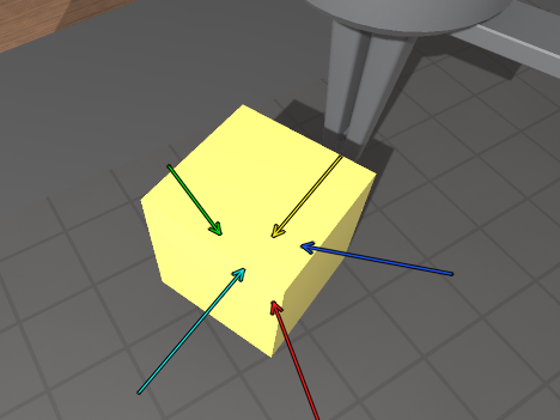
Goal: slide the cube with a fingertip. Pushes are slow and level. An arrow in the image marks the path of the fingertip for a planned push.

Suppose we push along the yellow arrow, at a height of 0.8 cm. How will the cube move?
It slides along with almost no turn.
